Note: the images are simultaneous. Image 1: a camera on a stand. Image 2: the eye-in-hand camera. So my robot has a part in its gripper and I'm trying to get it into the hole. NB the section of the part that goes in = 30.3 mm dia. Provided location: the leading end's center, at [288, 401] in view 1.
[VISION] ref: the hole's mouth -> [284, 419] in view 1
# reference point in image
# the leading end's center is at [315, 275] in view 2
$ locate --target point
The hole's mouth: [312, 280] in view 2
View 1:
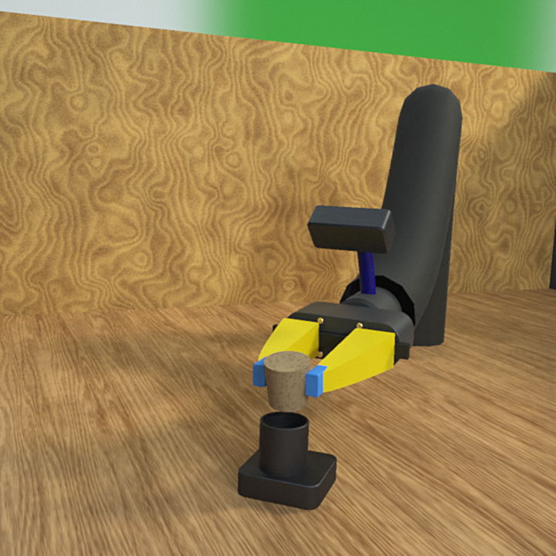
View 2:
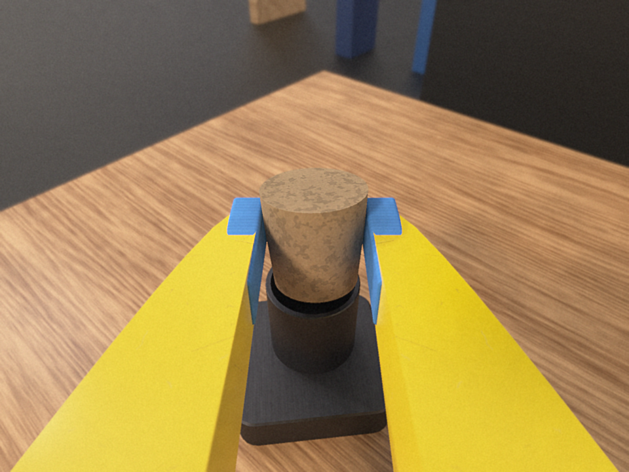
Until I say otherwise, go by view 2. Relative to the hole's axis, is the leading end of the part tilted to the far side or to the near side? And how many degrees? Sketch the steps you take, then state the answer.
Leading end at [315, 275]
30 mm back along its center line: [313, 193]
If it were straight, that would be at [316, 203]
The difference has a component of 11.4 px to the far side
At about 2.04 px/mm, that's 11.4 / 2.04 = 5.6 mm
Its back end leans asin(5.6 / 30) = 11° that way, so its leading end points to the near side
Final answer: Near side, 11°

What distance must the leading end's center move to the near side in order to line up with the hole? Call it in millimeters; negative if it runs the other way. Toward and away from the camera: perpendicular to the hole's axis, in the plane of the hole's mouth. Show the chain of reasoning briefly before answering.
View 2: leading end at [315, 275], hole at [312, 280]
View 1: leading end at [288, 401], hole at [284, 419]
Let g be the gap along the axis, d the offset away from view 2's camera, and s the offset to the right in view 2
s ≈ 1.0 mm
In view 2 it looks 1.5 mm out along the axis: 0.68 g + 0.73 d = 1.5
In view 1 it looks 12.5 mm out along the axis: 0.93 g - 0.32 d + 0.15 s = 12.5
Solving: g = 10.6 mm, d = -7.8 mm
Final answer: -7.8
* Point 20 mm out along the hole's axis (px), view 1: [285, 392]
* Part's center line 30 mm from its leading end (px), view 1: [287, 363]
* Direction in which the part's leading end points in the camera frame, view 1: [0.03, 0.94, 0.33]
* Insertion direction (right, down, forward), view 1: [-0.03, 0.99, 0.16]
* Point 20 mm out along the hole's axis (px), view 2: [312, 239]
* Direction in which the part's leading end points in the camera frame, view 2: [0.02, 0.86, 0.51]
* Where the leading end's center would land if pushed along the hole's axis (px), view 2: [315, 296]
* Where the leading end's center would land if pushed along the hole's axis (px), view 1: [287, 416]

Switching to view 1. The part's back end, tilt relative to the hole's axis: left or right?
Left

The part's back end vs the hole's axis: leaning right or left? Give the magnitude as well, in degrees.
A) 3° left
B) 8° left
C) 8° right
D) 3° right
A
